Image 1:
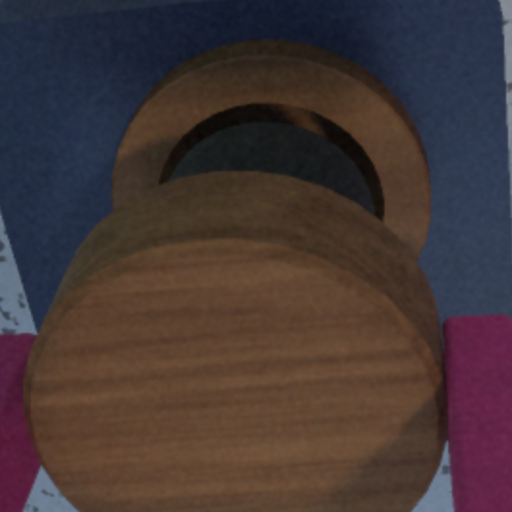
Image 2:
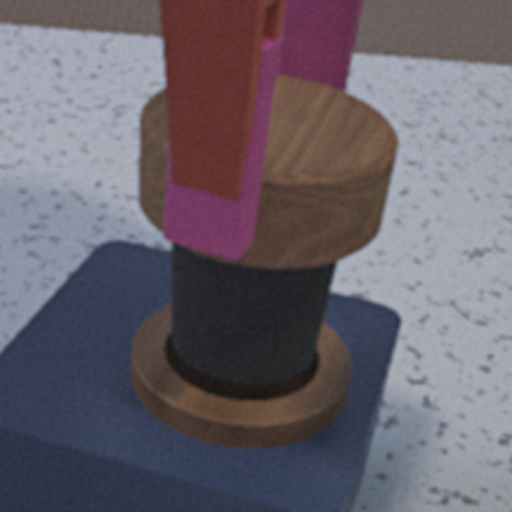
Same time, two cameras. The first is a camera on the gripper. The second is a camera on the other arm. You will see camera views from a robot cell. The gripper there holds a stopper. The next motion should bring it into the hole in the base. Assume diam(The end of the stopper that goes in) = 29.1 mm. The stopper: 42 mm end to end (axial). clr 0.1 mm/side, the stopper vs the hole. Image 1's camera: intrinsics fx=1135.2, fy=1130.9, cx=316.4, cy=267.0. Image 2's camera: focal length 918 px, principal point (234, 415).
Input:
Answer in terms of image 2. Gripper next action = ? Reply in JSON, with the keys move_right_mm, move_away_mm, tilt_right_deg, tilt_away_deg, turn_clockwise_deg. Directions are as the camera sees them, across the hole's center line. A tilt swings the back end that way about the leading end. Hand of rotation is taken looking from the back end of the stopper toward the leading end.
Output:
{"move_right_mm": 0.0, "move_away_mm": 0.0, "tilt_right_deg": 0, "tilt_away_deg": 0, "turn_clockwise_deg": 0}
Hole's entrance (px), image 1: (270, 208)
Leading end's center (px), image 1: (268, 219)
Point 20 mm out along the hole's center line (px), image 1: (256, 289)
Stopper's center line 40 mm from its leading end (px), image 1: (236, 414)
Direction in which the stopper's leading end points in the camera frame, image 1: [0.04, -0.51, 0.86]
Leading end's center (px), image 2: (243, 339)
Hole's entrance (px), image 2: (242, 351)
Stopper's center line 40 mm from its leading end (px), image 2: (269, 132)
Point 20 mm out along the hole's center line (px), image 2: (254, 258)
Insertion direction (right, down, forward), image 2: [-0.09, 0.76, 0.64]
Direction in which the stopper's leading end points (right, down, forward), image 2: [-0.09, 0.76, 0.64]
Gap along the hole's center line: 2.9 mm
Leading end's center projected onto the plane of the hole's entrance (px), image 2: (242, 351)
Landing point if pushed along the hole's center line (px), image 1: (270, 208)
